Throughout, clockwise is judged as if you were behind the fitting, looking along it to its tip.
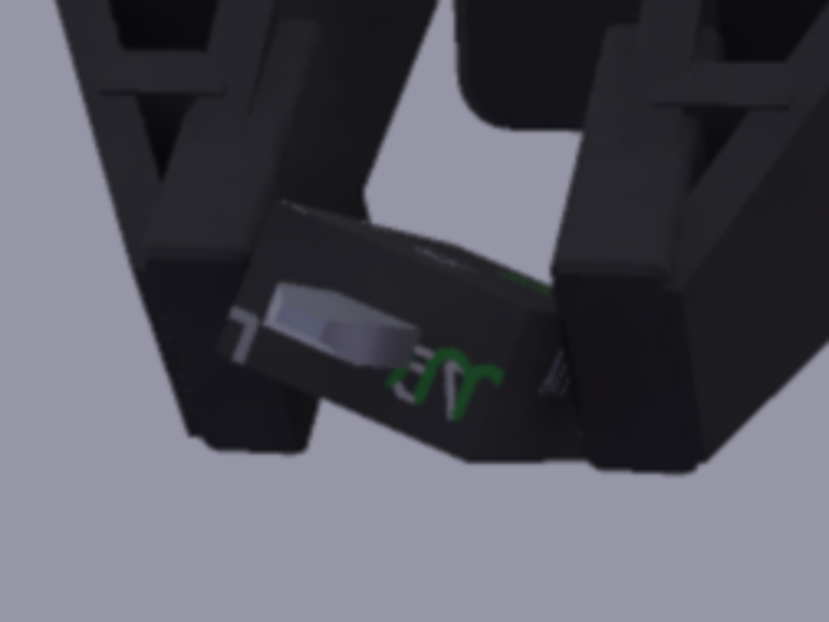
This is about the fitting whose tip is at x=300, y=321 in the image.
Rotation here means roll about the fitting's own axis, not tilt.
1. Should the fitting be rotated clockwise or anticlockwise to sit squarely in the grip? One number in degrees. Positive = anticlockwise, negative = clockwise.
-20
